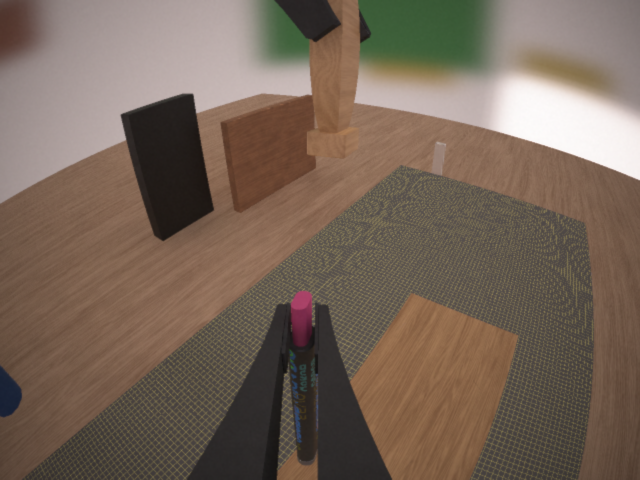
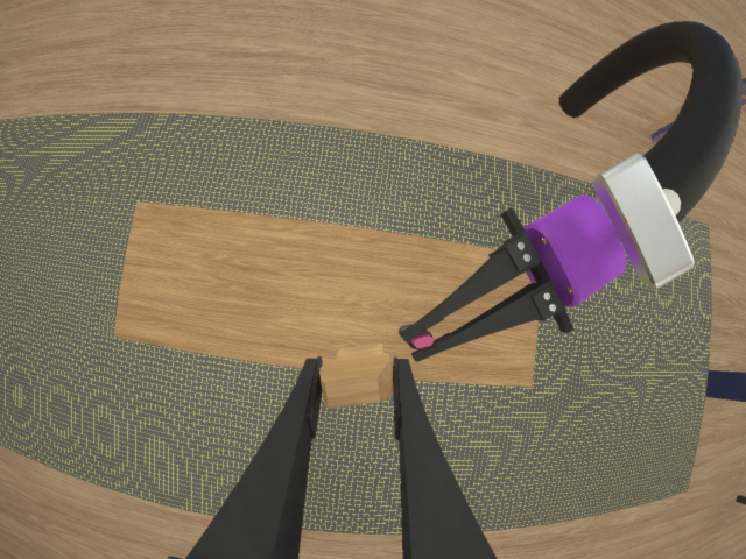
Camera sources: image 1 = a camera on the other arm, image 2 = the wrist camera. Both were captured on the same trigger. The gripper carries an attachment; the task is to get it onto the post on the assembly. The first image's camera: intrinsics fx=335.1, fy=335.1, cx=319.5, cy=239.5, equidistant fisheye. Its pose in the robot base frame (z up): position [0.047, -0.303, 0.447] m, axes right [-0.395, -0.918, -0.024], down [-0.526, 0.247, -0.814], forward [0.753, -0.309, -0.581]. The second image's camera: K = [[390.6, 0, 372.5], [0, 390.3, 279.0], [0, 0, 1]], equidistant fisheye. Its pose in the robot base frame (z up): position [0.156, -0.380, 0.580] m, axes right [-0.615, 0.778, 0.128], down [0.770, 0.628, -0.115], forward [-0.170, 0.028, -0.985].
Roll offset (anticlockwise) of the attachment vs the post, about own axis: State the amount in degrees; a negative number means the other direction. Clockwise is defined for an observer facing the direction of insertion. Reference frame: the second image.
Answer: -6.2
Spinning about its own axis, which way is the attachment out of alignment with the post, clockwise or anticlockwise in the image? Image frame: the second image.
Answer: It's out clockwise.
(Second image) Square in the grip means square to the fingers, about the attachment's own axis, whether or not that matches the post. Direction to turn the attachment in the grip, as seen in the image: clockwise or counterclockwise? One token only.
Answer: clockwise
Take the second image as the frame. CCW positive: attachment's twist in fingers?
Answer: +7.9°
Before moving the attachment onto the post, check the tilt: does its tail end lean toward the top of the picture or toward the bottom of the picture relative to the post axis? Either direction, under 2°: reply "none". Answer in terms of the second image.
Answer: none
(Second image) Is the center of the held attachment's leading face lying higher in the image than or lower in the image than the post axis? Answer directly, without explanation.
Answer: Lower
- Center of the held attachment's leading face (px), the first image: (333, 151)
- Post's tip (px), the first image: (301, 299)
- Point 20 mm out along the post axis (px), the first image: (300, 251)
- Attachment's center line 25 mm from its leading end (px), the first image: (335, 87)
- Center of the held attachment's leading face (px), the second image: (362, 361)
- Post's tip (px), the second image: (423, 342)
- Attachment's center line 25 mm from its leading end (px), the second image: (360, 369)
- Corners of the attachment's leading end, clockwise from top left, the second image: (338, 348), (382, 343), (386, 374), (343, 379)
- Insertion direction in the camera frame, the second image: [0.01, 0.08, 1.00]
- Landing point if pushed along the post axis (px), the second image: (365, 350)
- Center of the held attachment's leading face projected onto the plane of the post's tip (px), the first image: (331, 255)
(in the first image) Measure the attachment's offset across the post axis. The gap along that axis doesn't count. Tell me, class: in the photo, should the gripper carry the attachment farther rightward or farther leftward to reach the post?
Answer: It should carry it farther leftward.
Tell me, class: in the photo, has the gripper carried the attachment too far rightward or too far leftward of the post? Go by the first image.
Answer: It has carried it too far rightward.
